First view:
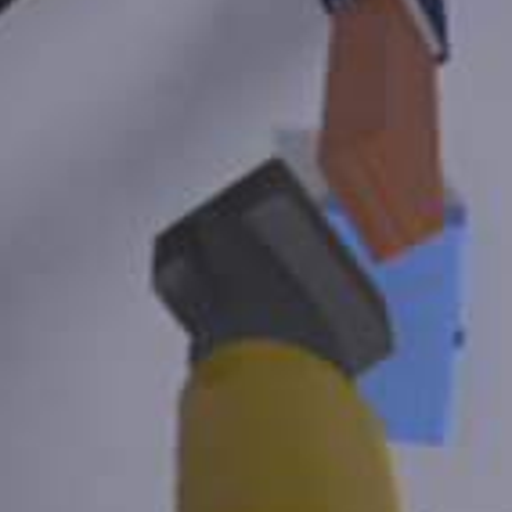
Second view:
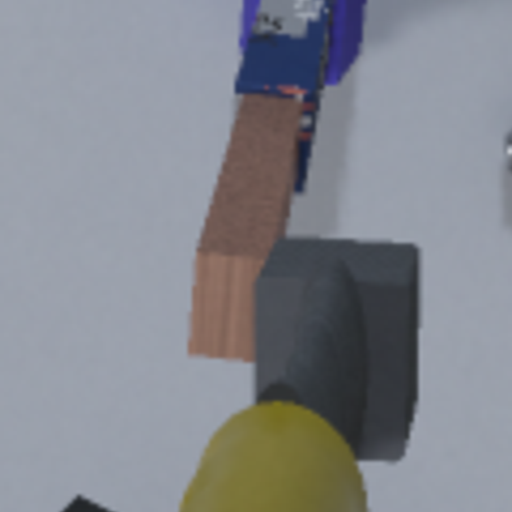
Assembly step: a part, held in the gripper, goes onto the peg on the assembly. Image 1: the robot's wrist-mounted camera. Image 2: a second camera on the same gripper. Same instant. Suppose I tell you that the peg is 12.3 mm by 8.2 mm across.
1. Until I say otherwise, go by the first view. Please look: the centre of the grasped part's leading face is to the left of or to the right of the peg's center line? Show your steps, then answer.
Leading end at (270, 272), peg at (380, 199)
Gap along the axis ≈ 2.8 mm
Pushed straight on, it lands at (272, 261)
Its miss has a component of 102.5 px to the left
Scale that way ≈ 9.73 px/mm
Offset = 102.5 / 9.73 = 10.5 mm
Final answer: left
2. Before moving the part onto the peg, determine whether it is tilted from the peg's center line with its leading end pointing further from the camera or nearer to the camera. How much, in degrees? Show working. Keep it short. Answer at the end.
If it were straight, the part would be seen about 22° from end-on
It's seen about 19° from end-on
Its rear end leans 22 - 19 = 3° nearer to the camera, so its leading end points further from the camera
Final answer: 3° further
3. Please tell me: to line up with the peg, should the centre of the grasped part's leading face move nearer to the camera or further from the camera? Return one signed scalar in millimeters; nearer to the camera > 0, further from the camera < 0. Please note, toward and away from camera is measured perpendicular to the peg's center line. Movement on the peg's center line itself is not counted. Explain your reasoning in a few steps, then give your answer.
The first view: leading end at (270, 272), peg at (380, 199)
The second view: leading end at (346, 325), peg at (228, 308)
Let g be the gap along the axis, d the offset away from the first view's camera, and s the offset to the right in the first view
s ≈ -10.5 mm
In the first view it looks 7.8 mm out along the axis: 0.34 g + 0.94 d + 0.06 s = 7.8
In the second view it looks -1.3 mm out along the axis: 0.38 g - 0.83 d - 0.4 s = -1.3
Solving: g = 2.9 mm, d = 7.9 mm
Final answer: +7.9
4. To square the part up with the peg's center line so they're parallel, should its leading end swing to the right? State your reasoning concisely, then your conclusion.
Leading end at (270, 272)
50 mm back along its center line: (287, 473)
If it were straight, that would be at (238, 499)
The difference has a component of 46.8 px to the right
At about 12.23 px/mm, that's 46.8 / 12.23 = 3.8 mm
Its rear end leans asin(3.8 / 50) = 4° that way, so its leading end points to the left
Final answer: yes
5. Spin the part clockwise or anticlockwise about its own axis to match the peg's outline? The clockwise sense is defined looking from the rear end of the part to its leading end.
clockwise
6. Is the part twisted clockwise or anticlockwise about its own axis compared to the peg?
anticlockwise
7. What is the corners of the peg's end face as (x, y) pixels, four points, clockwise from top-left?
(315, 166), (386, 130), (443, 230), (374, 266)
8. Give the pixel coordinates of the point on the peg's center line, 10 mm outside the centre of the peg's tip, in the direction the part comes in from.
(379, 234)
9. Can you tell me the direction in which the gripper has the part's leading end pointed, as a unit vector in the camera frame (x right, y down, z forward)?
[-0.11, -0.39, 0.91]
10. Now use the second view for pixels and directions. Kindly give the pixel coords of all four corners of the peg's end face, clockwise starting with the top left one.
(195, 252), (270, 260), (260, 363), (187, 355)
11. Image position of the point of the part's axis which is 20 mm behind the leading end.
(320, 398)
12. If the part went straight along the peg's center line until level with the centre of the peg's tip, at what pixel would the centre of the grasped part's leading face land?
(347, 315)
